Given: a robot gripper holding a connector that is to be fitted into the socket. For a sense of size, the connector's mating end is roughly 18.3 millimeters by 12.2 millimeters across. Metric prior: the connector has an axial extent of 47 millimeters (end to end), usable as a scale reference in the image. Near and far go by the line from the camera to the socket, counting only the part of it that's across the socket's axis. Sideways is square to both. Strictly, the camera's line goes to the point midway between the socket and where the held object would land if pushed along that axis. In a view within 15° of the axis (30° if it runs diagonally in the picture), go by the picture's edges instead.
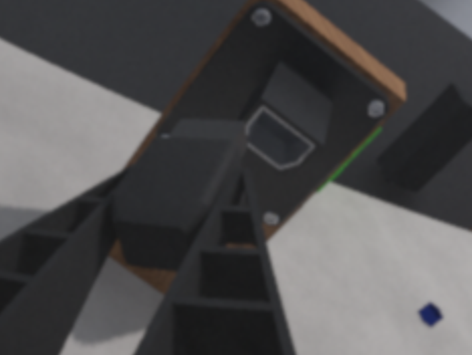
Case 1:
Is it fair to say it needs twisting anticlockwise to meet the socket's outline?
No

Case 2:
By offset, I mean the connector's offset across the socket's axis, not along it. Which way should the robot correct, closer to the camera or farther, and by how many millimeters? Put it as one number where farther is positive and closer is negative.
+4.2 mm

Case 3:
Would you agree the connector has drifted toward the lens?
Yes

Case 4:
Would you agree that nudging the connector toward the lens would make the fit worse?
Yes

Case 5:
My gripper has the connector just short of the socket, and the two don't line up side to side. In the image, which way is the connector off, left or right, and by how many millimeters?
Left, 16.0 mm

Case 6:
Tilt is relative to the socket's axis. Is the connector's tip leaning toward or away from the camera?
It's leaning toward the camera.

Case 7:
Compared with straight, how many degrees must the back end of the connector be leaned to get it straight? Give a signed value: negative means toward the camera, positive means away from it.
-2°
